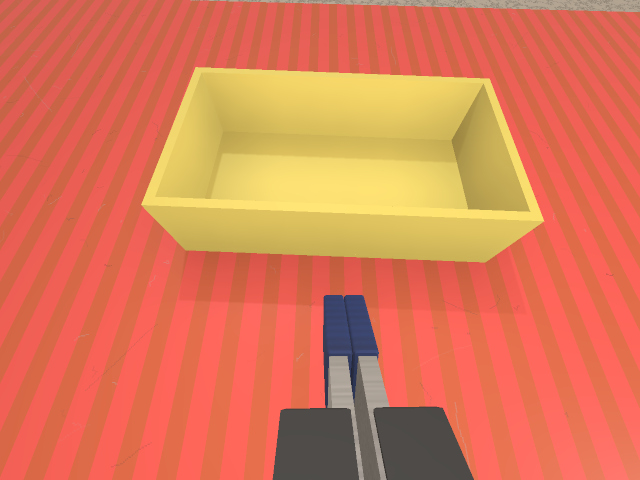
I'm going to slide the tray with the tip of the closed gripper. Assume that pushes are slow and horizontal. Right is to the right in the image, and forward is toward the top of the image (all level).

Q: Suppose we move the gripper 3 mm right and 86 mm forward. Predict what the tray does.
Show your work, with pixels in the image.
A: The push goes from (342, 321) to (341, 145).
In the image, it goes mostly up.
The center of mass is at (338, 171). Projected to the push's height, it's at (339, 156).
The push's line passes through the center of mass.
Pushing up, through the center of mass, slides it with almost no turn.
Answer: It slides along with almost no turn.

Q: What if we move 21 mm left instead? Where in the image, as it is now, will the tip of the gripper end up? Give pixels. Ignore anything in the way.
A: (284, 320)

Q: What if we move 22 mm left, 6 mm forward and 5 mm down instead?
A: (284, 308)

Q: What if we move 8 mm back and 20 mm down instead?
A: (338, 351)
